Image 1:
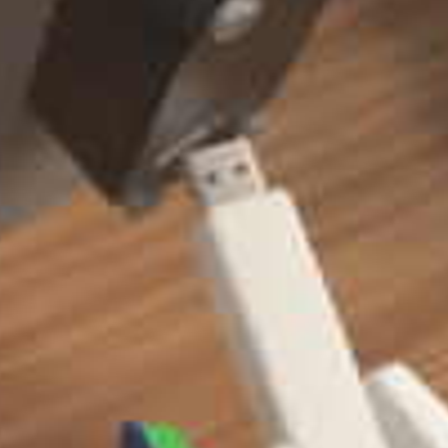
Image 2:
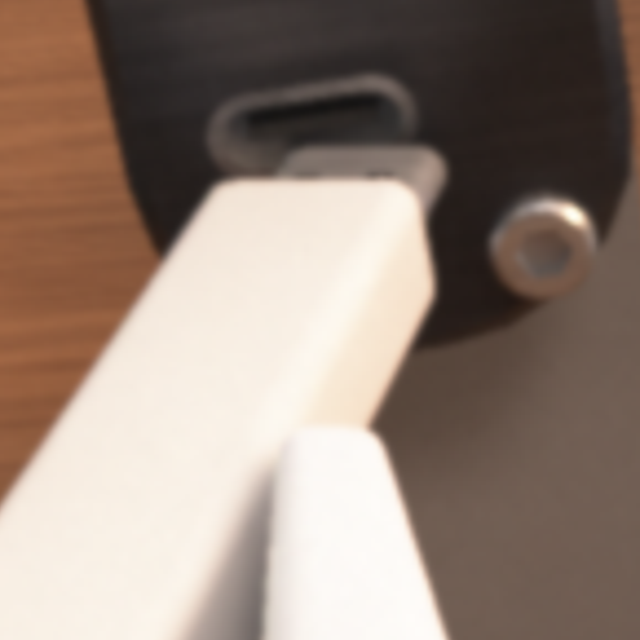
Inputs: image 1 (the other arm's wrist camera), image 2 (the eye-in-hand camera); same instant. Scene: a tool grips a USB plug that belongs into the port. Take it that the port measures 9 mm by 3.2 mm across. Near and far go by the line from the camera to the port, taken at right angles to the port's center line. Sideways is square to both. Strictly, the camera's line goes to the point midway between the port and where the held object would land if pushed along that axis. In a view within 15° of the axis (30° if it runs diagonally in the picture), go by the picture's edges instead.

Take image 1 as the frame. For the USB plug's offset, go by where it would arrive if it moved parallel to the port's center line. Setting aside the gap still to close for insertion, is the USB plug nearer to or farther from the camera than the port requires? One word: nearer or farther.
farther

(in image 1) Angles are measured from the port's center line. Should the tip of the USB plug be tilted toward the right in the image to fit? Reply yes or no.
no

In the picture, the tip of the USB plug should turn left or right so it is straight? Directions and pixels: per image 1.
left

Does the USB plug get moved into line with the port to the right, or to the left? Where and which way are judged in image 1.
left

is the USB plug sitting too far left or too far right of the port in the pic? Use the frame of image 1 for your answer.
too far right

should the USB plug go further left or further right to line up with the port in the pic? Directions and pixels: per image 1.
further left
